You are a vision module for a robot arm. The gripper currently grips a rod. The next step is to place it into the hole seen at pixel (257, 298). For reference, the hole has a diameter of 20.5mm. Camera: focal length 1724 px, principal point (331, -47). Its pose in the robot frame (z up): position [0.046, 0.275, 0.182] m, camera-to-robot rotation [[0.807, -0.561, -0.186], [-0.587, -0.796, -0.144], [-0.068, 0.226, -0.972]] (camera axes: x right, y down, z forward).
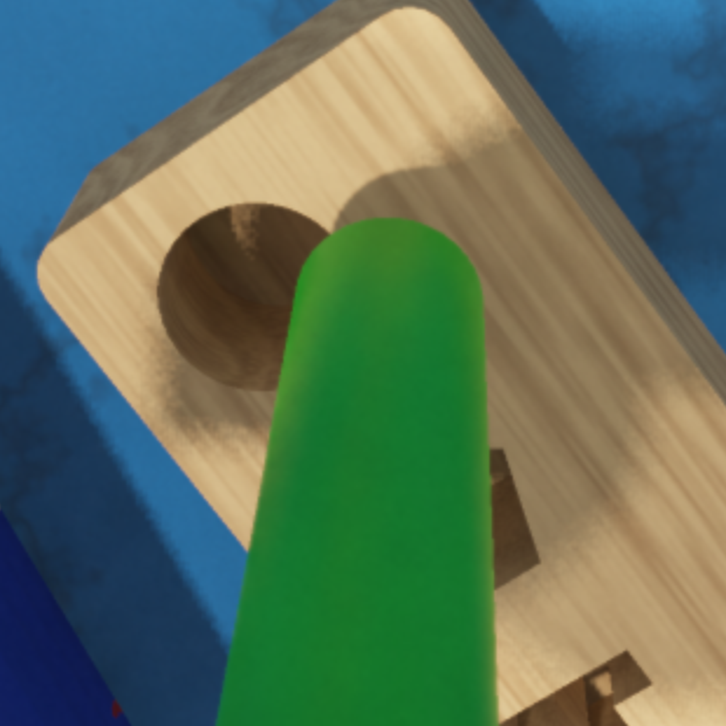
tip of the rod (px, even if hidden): (389, 296)
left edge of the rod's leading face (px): (312, 282)
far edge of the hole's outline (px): (242, 389)
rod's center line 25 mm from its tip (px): (379, 442)
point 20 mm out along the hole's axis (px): (233, 392)
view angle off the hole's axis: 25.2°
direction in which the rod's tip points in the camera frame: [0.07, -0.28, 0.96]

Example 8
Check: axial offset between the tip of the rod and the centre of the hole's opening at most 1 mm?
no
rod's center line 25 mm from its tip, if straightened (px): (378, 426)
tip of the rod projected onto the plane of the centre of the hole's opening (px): (392, 260)

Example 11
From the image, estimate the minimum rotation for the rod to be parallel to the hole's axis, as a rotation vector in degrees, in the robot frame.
[-3, 2, 0]

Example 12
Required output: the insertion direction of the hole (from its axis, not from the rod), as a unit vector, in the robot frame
[0.00, 0.00, -1.00]

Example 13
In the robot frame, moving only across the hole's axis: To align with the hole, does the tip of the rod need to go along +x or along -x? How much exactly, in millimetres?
13.6 mm -x

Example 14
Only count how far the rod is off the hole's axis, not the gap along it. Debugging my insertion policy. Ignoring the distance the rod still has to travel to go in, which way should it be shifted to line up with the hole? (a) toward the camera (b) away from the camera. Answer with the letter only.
b

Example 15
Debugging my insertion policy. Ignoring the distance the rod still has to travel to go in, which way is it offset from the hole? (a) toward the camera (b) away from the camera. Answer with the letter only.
a

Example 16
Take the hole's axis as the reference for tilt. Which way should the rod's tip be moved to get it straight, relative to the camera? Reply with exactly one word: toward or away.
away

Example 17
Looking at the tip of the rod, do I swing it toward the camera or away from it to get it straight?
Away

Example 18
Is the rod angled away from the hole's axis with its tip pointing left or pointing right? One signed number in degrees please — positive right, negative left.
-0.6
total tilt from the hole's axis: 3.3°
